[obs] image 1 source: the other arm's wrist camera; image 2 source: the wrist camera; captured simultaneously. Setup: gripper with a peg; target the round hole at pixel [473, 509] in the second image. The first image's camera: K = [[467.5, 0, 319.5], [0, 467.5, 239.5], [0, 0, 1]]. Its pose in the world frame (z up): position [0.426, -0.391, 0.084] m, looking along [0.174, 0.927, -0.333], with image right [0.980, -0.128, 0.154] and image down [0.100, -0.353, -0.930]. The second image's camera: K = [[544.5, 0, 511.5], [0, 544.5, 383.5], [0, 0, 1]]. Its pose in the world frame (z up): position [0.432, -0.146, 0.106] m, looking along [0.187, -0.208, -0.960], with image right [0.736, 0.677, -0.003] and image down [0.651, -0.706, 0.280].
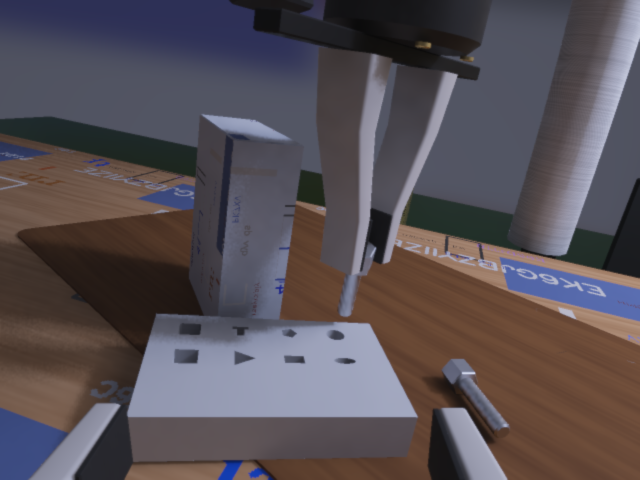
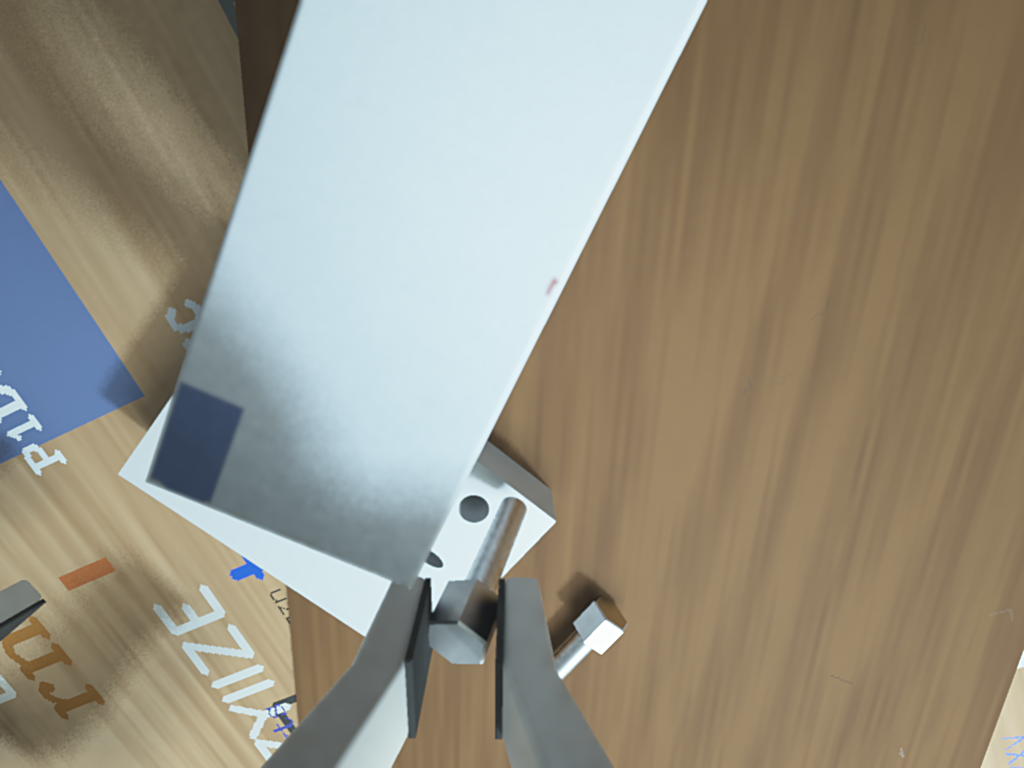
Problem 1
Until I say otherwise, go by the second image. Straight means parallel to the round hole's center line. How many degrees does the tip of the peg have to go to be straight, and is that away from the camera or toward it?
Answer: 14°, away from the camera
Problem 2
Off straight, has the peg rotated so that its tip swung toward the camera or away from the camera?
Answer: Toward the camera
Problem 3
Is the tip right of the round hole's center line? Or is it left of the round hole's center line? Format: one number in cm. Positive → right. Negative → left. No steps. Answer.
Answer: 1.08
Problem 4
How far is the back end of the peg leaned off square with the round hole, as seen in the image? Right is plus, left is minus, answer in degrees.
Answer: -15°
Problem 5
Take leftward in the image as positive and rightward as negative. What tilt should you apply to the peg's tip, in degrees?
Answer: 15°
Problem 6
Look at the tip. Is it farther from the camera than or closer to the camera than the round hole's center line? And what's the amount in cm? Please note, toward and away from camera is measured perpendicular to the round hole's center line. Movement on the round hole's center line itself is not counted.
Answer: Closer, 0.54 cm
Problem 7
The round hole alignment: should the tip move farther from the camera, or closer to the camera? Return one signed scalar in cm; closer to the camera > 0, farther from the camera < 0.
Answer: -0.54
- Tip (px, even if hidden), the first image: (344, 311)
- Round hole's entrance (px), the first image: (335, 334)
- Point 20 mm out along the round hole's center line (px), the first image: (342, 296)
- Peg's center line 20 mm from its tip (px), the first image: (351, 282)
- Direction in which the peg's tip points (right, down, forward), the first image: [-0.13, 0.75, 0.65]
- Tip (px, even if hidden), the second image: (514, 505)
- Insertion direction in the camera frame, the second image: [0.00, -0.28, 0.96]
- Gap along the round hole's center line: 0.64 cm
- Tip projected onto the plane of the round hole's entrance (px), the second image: (514, 493)
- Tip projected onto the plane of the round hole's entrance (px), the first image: (342, 323)
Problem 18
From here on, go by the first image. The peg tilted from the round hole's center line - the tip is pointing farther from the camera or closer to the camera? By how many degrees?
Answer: Farther, 21°
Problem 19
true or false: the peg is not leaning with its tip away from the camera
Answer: false
